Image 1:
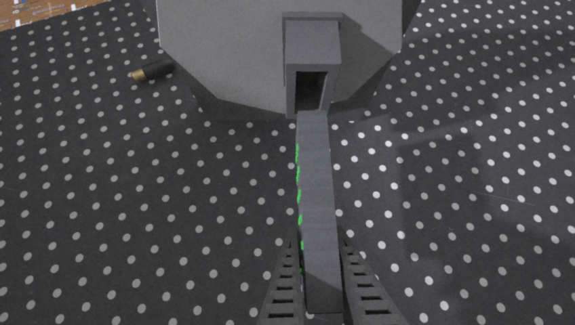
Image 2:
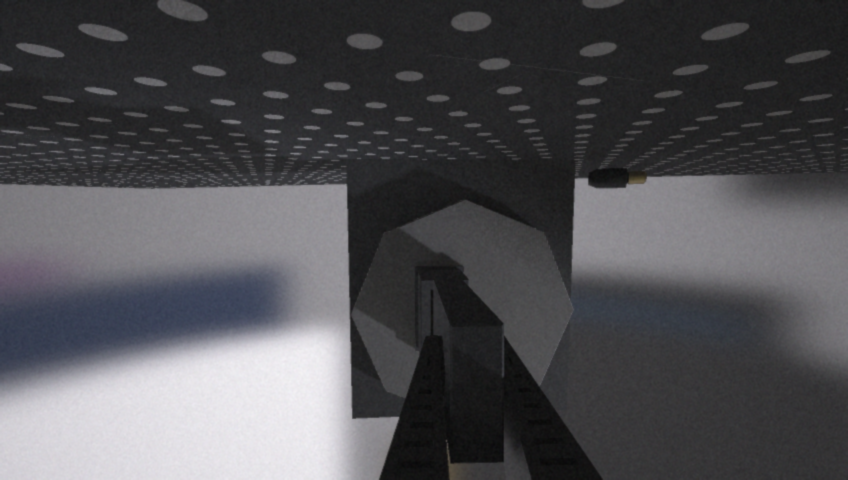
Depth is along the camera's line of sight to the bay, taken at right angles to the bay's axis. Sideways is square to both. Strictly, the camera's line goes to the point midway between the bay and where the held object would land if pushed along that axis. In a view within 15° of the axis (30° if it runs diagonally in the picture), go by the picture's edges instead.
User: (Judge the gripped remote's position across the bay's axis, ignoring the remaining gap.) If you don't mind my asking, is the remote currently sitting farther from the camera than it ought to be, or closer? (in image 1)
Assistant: farther
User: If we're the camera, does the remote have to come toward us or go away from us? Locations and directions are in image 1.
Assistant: toward us
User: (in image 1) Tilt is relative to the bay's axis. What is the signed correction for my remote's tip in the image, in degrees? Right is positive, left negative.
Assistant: 2.0°
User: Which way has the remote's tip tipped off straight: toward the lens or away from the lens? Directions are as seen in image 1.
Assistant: Toward the lens, by 4.5°.
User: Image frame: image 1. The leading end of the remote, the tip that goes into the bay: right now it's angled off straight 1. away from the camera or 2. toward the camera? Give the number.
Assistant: 2
